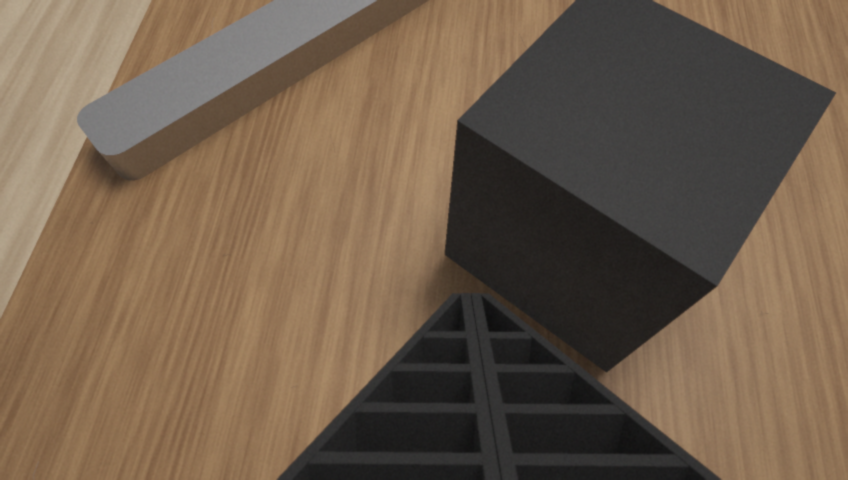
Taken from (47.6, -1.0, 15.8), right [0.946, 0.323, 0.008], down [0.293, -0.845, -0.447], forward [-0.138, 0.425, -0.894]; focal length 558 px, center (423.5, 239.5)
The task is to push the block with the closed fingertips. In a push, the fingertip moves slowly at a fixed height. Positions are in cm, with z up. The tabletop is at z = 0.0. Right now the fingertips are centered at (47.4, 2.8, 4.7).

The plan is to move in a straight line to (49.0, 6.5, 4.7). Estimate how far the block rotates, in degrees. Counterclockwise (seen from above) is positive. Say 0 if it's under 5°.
0

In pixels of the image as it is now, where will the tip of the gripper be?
(584, 199)

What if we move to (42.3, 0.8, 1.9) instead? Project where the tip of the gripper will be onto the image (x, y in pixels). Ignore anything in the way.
(243, 367)

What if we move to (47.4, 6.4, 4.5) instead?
(511, 187)

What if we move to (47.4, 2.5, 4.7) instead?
(464, 336)

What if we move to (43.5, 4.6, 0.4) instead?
(353, 272)

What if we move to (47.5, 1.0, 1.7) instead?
(444, 432)

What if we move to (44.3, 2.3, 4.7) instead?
(321, 298)

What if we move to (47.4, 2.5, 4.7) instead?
(465, 333)

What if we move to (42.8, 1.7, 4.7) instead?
(248, 299)
